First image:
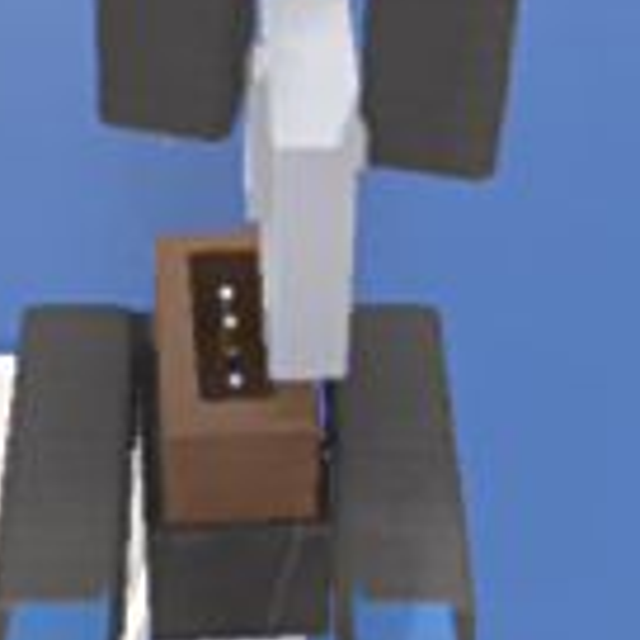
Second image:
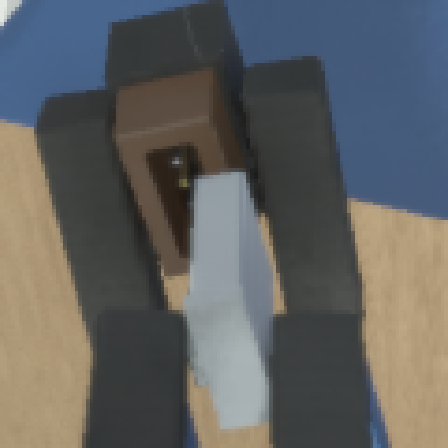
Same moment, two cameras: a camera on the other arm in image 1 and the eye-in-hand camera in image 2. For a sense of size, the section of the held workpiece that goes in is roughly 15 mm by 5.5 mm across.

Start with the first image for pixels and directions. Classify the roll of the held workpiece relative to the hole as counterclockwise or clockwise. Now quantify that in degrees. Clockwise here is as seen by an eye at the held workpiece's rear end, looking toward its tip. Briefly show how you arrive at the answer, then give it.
Across its tip, its midline runs from (264, 304) to (338, 303)
Matched to the hole, that would run from (264, 305) to (338, 302)
So it's rolled about 2° clockwise
So: 2 degrees clockwise

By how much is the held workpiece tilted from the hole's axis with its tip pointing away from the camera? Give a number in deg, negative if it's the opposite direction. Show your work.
If it were straight, the held workpiece would be seen about 43° from end-on
It's seen about 44° from end-on
Its rear end leans 44 - 43 = 1° farther from the camera, so its tip points closer to the camera
So: -1

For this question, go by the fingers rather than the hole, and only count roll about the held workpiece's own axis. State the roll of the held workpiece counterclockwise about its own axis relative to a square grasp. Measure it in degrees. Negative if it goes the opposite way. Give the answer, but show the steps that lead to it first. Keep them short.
Across its tip, its midline runs from (264, 304) to (338, 303)
Square in the fingers, that would run from (264, 298) to (338, 309)
So it's rolled about 14° counterclockwise
So: 14

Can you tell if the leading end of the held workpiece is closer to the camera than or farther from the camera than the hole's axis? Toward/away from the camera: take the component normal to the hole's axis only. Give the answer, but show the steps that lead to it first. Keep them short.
The first image: tip at (301, 304), hole at (231, 322)
The second image: tip at (234, 227), hole at (187, 201)
Let g be the gap along the axis, d the offset away from the first image's camera, and s the offset to the right in the first image
s ≈ 5.2 mm
In the first image it looks 1.4 mm out along the axis: 0.68 g + 0.73 d - 0.02 s = 1.4
In the second image it looks 2.6 mm out along the axis: 0.59 g - 0.79 d - 0.17 s = 2.6
Solving: g = 3.9 mm, d = -1.5 mm
So: Closer

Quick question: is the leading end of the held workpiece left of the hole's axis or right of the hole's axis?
Right
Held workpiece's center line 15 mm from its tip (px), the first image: (307, 153)
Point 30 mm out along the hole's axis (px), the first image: (235, 13)
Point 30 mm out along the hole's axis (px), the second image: (177, 381)
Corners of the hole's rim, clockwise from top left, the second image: (142, 152), (194, 141), (230, 248), (181, 259)
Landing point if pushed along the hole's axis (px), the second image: (235, 206)
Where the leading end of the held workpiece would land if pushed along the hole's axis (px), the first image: (299, 339)
